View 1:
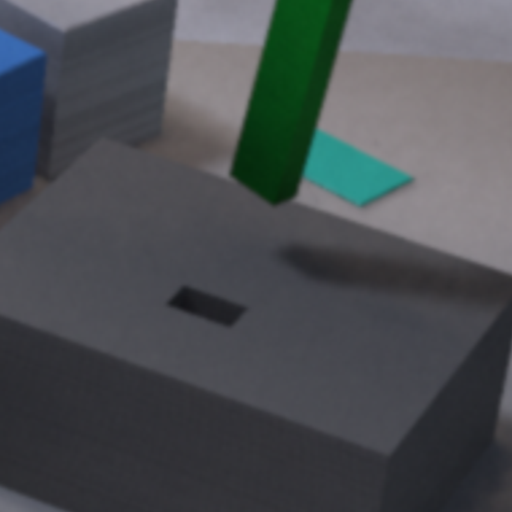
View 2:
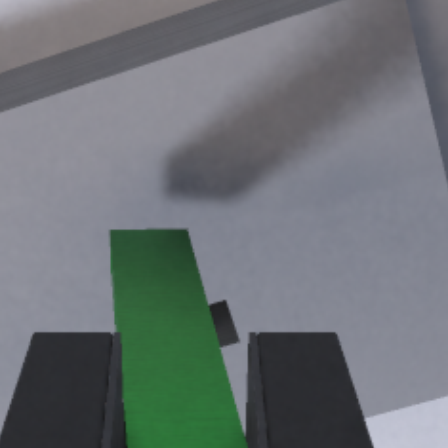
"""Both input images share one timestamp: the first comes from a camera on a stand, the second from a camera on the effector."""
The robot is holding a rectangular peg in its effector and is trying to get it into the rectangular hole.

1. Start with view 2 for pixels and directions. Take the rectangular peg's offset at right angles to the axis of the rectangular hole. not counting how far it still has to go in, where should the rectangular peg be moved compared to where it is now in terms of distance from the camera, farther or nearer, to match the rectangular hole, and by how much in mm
farther, 20 mm

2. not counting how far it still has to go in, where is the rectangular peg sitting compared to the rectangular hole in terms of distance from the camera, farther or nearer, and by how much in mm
nearer, 20 mm

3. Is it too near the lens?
Yes

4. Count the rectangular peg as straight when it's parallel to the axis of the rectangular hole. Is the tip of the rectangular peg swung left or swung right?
It's swung left.

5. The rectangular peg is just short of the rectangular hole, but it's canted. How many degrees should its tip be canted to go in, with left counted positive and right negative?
-5.6°

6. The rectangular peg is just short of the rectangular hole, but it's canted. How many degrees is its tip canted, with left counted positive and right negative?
+5.6°

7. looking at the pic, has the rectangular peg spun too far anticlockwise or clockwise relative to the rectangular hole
clockwise

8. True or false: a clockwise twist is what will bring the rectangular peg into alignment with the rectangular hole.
False

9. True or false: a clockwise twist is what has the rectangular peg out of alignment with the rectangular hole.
True

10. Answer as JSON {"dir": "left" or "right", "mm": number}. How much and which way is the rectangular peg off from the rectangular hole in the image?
{"dir": "left", "mm": 9}

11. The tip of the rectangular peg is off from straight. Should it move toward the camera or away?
toward
